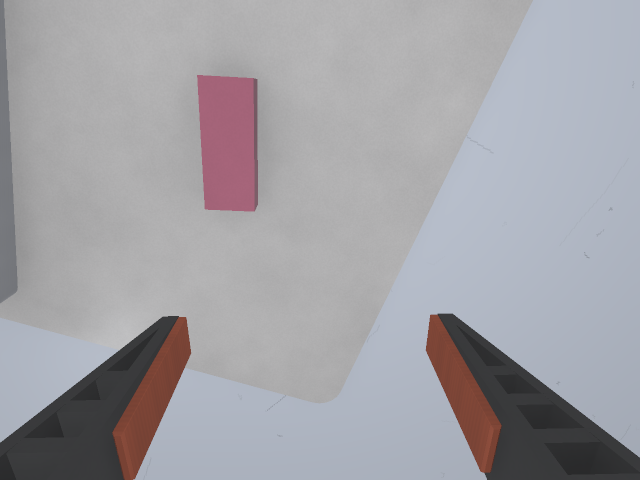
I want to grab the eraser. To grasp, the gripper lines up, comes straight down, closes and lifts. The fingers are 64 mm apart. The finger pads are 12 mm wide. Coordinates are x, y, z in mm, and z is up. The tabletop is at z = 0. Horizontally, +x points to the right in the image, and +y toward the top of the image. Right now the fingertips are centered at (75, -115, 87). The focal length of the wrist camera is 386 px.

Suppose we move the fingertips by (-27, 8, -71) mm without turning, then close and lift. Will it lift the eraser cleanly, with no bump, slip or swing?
No.

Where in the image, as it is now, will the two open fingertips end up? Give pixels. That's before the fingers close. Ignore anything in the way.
(171, 222) and (320, 222)

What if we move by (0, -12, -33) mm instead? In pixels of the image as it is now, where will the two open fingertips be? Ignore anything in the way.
(218, 310) and (396, 308)

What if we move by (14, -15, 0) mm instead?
(247, 378) and (472, 375)

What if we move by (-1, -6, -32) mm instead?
(215, 294) and (397, 293)
